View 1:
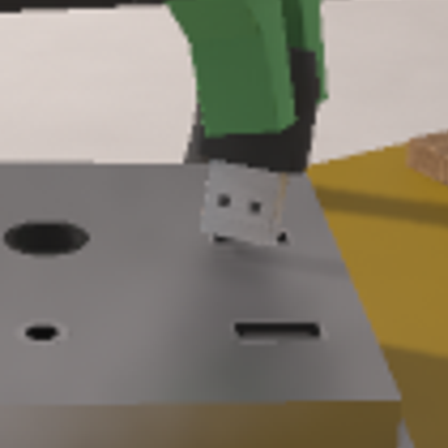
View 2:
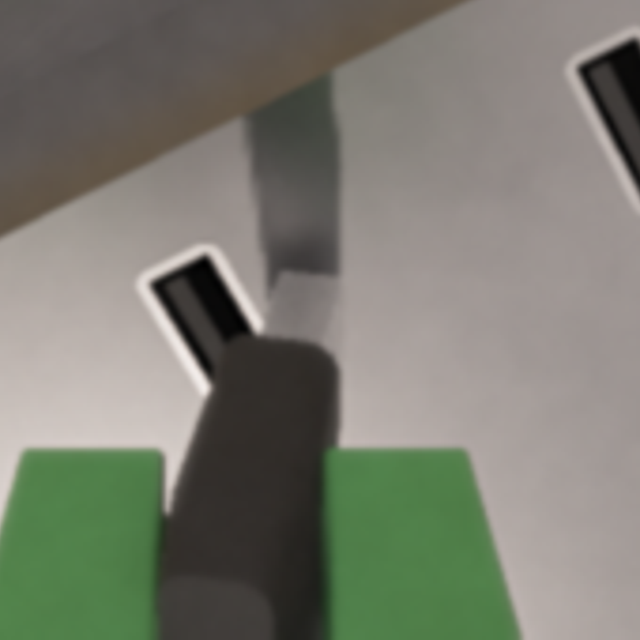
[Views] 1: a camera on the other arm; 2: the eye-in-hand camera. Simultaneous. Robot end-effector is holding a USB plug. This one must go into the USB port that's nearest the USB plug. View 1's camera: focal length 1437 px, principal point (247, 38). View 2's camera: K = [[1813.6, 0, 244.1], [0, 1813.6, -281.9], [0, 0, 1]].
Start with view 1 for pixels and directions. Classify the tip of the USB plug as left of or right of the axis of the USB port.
left

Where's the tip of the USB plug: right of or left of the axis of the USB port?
left

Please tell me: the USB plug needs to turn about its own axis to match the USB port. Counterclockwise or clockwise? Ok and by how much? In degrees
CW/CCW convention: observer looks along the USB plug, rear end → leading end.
counterclockwise, 27.6°

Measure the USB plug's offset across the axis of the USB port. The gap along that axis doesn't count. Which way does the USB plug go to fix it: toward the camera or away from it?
Away from the camera, 5.8 mm.

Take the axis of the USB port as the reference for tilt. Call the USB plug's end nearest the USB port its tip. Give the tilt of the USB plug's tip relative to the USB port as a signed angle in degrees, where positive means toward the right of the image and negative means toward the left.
-6.0°

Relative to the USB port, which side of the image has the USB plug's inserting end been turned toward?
Left

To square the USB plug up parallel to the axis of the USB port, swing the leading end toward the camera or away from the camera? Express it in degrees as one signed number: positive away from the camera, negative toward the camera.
14.6

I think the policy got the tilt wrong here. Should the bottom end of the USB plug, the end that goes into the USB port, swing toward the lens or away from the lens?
away
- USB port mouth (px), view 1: (251, 238)
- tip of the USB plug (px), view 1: (238, 238)
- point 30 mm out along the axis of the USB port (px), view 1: (260, 63)
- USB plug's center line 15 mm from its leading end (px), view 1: (253, 145)
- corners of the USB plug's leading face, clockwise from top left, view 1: (199, 231), (209, 229), (277, 244), (269, 247)
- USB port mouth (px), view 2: (218, 334)
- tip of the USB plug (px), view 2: (311, 351)
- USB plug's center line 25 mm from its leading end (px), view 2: (238, 612)
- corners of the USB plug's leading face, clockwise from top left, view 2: (279, 268), (345, 275), (342, 432), (277, 424)
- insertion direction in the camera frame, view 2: [-0.08, -0.26, 0.96]
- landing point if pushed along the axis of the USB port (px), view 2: (307, 330)
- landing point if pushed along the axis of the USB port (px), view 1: (237, 251)

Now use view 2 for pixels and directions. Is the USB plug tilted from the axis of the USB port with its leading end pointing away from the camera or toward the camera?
away
